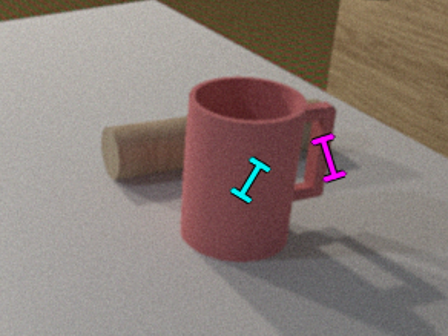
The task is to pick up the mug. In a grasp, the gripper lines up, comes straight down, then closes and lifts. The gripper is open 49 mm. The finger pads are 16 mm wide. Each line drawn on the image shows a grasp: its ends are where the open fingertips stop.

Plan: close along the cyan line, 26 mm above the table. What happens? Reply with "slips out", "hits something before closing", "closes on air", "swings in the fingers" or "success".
success
